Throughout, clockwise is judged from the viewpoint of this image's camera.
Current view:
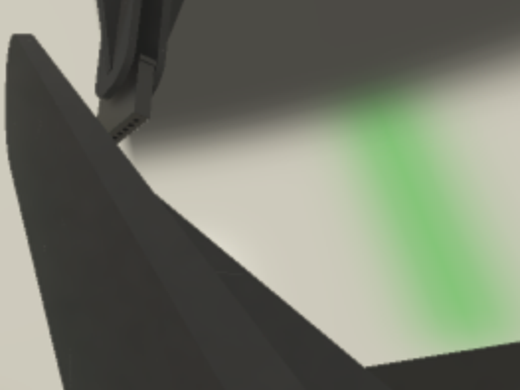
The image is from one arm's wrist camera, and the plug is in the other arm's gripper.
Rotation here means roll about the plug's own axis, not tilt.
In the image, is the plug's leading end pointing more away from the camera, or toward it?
toward
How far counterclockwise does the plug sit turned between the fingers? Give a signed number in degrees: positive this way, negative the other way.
-4
